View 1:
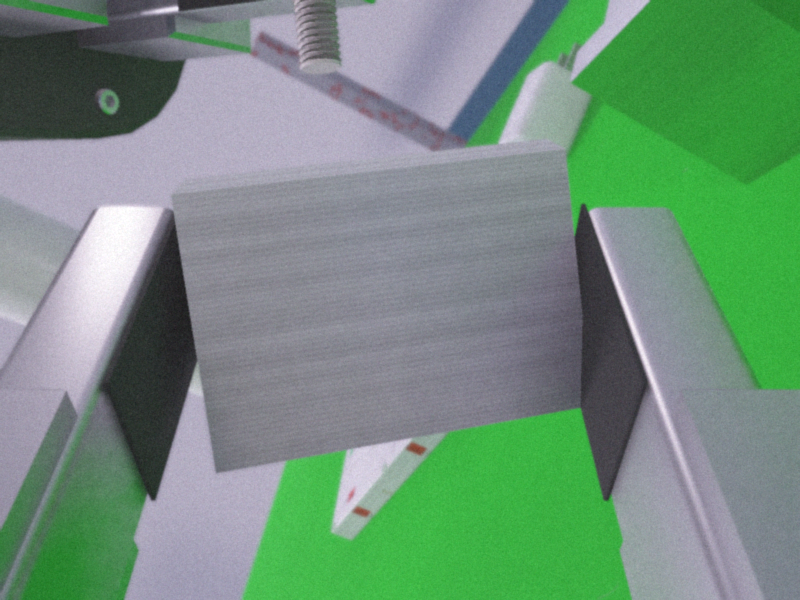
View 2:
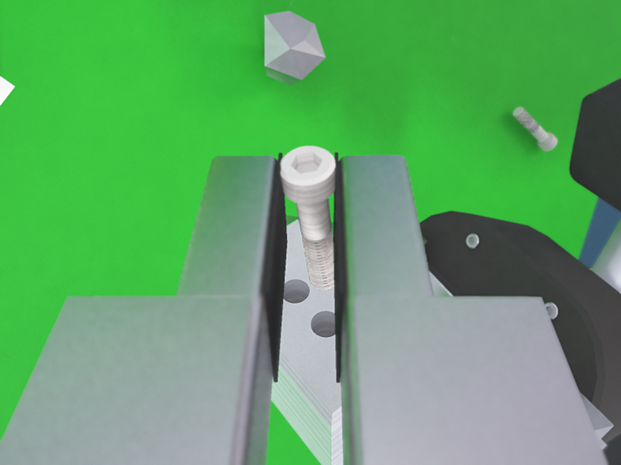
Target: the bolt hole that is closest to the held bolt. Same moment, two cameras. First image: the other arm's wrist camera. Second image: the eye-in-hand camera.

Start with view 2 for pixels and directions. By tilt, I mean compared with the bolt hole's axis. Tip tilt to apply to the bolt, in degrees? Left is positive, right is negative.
+4.0°

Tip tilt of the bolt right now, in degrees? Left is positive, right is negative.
-4.0°

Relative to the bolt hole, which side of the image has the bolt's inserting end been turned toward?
Right

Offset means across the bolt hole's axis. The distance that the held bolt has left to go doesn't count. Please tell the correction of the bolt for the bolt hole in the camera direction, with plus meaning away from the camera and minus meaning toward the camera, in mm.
-3 mm

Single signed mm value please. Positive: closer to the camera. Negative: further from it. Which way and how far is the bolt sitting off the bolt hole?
-3
